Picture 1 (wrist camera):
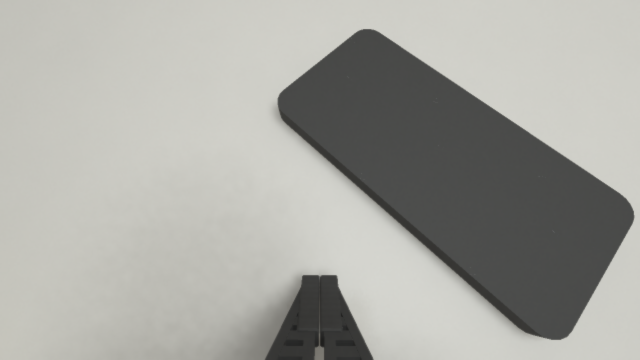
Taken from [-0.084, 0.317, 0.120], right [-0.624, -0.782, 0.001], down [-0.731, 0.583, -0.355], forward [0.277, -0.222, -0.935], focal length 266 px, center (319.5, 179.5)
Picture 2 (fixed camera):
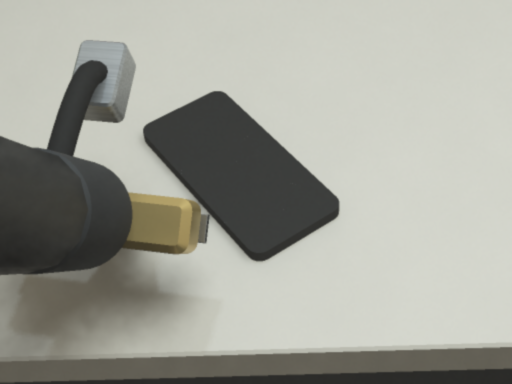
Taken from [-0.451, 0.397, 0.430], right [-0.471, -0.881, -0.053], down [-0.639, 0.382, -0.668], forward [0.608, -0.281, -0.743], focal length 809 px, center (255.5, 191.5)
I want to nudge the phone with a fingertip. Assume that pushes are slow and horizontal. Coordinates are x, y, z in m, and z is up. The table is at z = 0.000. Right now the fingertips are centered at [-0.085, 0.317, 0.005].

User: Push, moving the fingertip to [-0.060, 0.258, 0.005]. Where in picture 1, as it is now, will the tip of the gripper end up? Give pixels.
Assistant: [384, 156]

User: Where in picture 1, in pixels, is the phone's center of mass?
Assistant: [436, 154]

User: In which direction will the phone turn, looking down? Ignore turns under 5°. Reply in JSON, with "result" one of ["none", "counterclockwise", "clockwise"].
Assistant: {"result": "clockwise"}

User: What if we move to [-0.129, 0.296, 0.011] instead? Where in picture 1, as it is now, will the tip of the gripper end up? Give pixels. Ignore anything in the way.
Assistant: [444, 348]

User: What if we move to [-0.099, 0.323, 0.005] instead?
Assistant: [332, 322]

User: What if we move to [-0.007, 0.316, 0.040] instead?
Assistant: [190, 103]

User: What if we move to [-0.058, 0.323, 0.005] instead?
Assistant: [270, 238]

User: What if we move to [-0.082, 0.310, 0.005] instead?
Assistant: [330, 266]

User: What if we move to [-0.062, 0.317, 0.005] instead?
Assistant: [286, 238]
